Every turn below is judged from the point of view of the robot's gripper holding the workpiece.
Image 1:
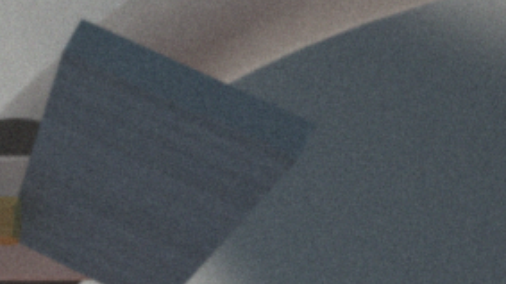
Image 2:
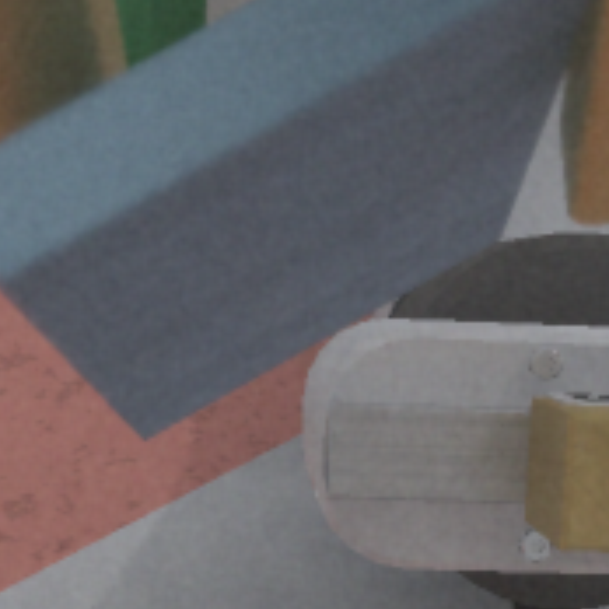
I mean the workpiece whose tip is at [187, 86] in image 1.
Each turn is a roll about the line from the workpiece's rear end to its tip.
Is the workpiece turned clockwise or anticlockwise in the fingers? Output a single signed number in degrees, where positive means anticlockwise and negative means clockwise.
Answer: 28

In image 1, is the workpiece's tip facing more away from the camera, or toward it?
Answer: Toward
